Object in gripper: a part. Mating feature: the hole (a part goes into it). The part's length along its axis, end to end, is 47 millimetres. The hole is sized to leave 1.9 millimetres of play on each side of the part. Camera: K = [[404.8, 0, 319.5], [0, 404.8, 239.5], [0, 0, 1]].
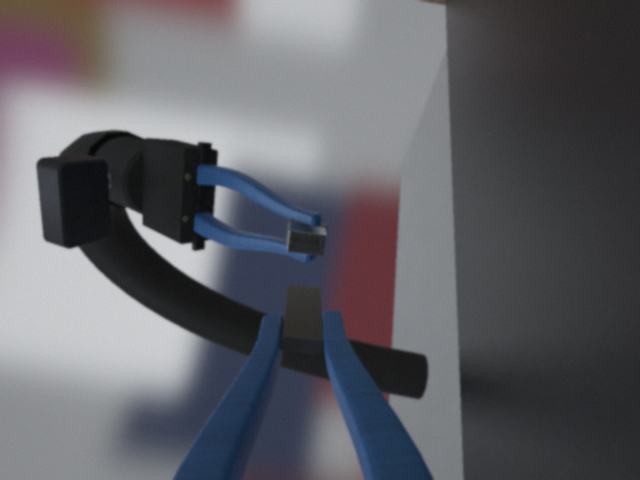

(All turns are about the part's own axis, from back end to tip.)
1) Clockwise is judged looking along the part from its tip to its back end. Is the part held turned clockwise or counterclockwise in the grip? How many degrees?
counterclockwise, 12°
